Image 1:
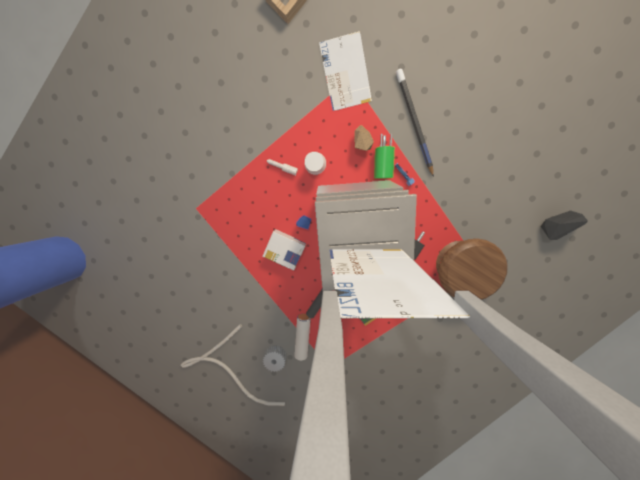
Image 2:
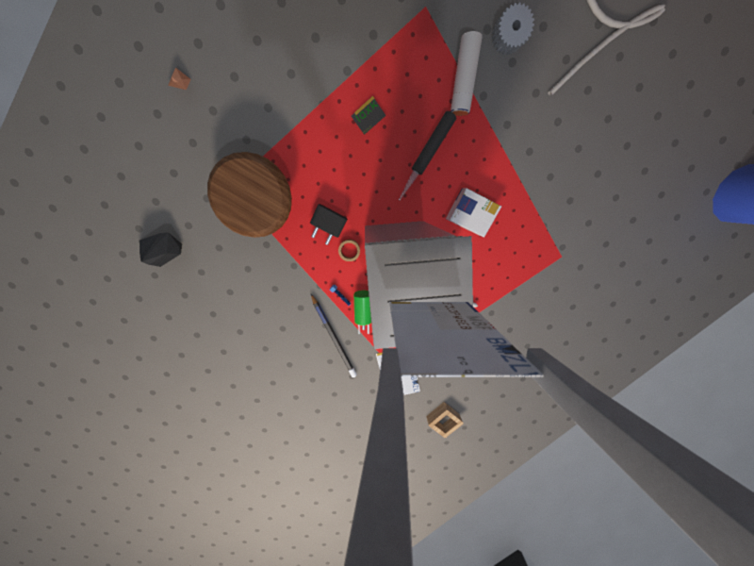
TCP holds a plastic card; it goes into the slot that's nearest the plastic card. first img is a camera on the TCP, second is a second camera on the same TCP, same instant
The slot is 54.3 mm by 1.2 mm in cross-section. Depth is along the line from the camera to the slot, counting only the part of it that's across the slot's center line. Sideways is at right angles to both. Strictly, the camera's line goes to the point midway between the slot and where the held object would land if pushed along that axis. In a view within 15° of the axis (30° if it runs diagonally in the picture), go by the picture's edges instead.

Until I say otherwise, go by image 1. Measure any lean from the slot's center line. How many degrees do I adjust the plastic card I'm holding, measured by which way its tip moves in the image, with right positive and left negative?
3.4°
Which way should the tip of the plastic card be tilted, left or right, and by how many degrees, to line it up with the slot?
Right, 3.4 degrees
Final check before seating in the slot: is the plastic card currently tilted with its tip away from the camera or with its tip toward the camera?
It is tilted with its tip 3.2° away from the camera.
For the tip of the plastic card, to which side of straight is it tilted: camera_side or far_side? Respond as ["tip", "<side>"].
["tip", "far_side"]
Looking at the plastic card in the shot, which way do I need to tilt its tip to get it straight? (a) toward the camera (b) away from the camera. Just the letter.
a
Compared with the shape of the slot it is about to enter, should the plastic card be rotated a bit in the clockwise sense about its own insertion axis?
No
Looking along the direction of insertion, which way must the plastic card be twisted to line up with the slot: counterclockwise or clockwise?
counterclockwise
